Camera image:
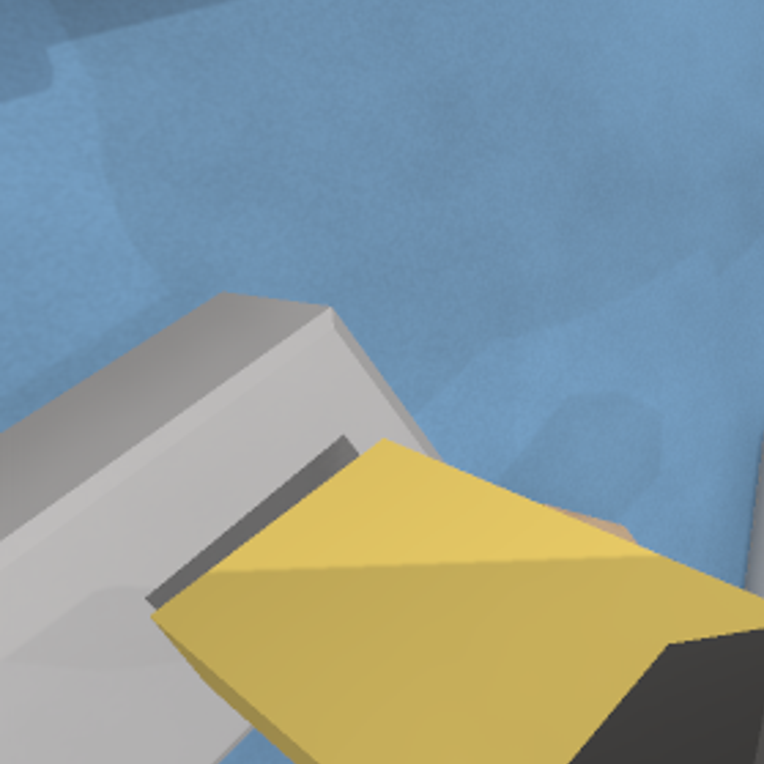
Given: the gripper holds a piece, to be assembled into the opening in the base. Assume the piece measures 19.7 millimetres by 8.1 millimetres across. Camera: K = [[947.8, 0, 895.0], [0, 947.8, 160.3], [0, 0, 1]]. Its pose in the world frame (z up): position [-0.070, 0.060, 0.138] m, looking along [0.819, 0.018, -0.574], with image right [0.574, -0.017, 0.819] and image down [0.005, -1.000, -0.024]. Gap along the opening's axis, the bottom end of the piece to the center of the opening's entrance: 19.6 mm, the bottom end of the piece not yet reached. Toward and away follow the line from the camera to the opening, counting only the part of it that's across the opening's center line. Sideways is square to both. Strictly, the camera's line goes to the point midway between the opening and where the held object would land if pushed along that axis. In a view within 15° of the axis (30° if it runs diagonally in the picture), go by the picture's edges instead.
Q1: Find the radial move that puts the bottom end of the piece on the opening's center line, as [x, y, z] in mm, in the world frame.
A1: [6.1, -5.0, 0.0]
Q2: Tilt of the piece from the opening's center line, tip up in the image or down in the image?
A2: up
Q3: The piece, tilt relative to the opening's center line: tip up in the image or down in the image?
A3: up
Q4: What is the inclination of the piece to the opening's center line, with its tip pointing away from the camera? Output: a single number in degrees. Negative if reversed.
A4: -3
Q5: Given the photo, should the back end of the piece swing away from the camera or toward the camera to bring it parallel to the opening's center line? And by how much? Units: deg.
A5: 3° toward
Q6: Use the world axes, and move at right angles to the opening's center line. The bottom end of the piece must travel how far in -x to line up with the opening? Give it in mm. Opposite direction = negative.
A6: -6.1
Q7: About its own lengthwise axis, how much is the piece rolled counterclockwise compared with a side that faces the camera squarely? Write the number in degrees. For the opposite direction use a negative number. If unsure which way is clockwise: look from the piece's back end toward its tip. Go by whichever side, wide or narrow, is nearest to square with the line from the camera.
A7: -16
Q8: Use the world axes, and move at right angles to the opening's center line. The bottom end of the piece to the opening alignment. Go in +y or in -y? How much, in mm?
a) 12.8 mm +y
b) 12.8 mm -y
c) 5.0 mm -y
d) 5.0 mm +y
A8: c
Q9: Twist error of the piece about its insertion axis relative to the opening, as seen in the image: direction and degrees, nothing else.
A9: clockwise 3°
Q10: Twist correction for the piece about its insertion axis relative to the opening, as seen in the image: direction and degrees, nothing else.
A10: counterclockwise 3°
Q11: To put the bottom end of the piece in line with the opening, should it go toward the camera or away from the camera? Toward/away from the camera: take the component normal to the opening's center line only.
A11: away
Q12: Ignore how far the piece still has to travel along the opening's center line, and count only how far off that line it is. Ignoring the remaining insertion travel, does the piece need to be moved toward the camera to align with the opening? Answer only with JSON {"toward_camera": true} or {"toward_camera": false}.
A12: {"toward_camera": false}
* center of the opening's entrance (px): (279, 541)
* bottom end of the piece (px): (301, 553)
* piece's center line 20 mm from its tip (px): (428, 632)
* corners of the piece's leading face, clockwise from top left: (149, 616), (383, 437), (423, 502), (207, 685)
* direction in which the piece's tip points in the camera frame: [-0.82, -0.05, 0.57]
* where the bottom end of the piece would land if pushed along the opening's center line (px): (208, 510)
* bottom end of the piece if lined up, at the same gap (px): (375, 586)
